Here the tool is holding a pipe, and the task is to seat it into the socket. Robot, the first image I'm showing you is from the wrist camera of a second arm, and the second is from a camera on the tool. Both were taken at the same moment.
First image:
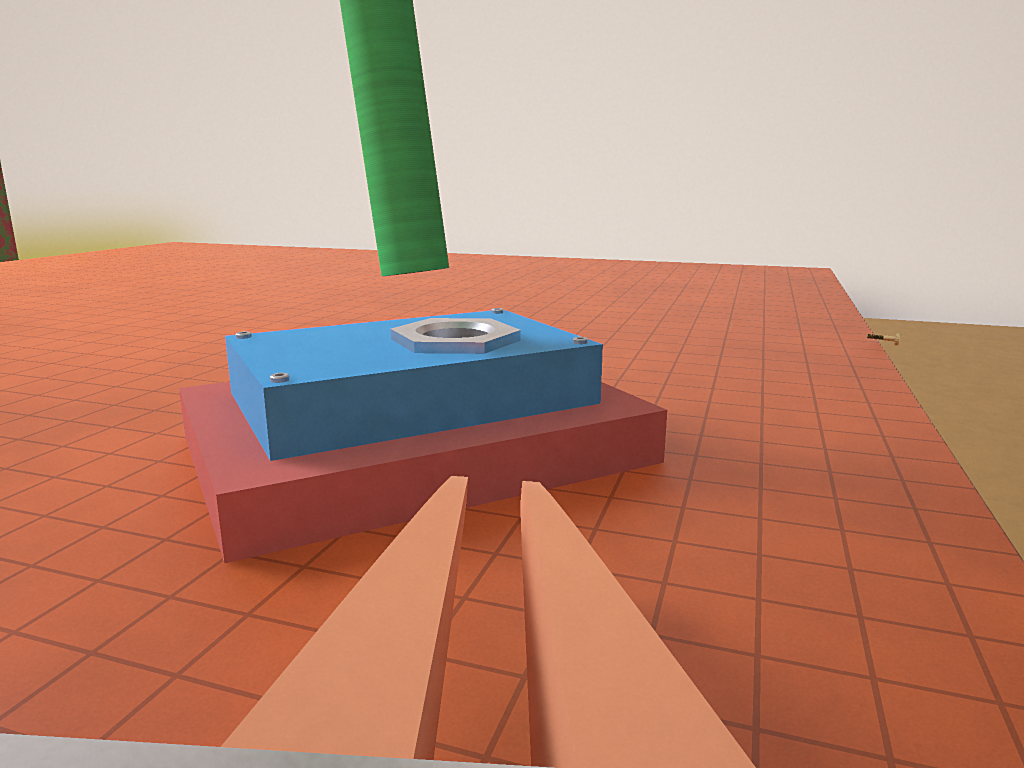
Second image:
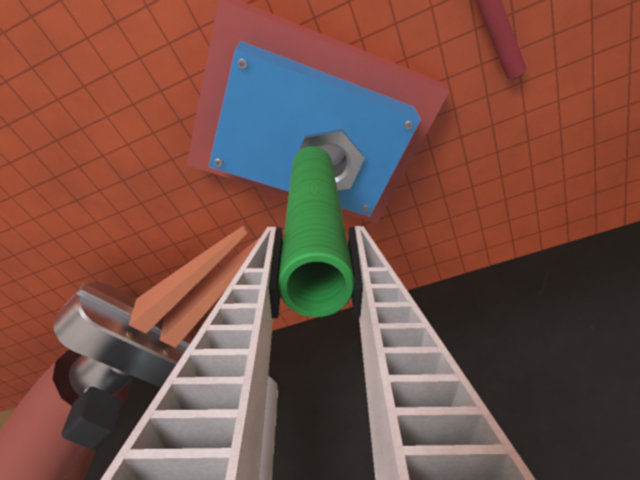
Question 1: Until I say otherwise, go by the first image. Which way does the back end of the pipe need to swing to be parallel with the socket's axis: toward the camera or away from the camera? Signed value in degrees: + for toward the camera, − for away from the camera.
+8

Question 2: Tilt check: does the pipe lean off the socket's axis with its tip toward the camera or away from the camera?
toward

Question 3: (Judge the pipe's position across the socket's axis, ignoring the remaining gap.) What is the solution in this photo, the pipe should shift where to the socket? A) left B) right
B

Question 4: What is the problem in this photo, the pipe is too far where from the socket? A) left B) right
A

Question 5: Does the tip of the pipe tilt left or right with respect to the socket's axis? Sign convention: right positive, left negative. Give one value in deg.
+6
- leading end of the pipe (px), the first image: [415, 272]
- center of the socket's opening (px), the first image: [455, 329]
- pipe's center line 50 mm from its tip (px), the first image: [393, 118]
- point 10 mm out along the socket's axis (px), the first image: [454, 300]
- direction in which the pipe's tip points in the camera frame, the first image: [0.12, 0.98, 0.15]
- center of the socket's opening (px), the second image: [328, 164]
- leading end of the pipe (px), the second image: [312, 166]
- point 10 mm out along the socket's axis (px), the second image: [328, 171]
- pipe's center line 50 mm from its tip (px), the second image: [313, 197]
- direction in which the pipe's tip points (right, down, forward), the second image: [-0.03, -0.45, 0.89]
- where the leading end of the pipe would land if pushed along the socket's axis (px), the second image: [312, 151]
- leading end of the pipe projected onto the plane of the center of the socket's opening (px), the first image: [417, 330]
